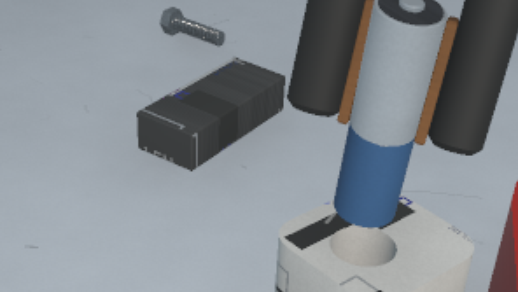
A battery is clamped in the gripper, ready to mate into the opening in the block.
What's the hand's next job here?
Tilt the battery's back end 4° left and 5° away from the camera, pivoting on its bottom. Shift the battery 1.0 mm right. Then slide it straight in.
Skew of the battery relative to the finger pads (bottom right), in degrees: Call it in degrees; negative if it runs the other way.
0
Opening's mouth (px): [363, 246]
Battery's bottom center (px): [364, 208]
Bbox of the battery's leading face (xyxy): [333, 188, 394, 229]
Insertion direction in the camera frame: [-0.11, 0.76, 0.64]
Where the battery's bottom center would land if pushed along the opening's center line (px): [359, 244]
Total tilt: 6°
